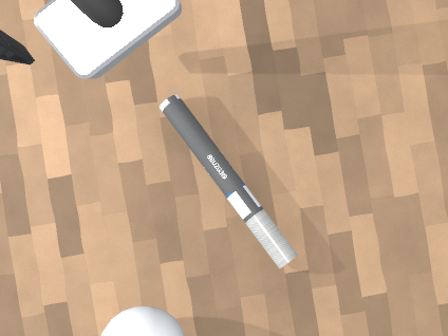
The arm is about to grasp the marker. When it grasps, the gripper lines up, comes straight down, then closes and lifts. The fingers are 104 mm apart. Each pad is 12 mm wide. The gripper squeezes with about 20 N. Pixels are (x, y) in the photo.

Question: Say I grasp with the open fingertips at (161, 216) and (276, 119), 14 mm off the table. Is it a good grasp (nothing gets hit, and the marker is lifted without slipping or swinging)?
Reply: No.
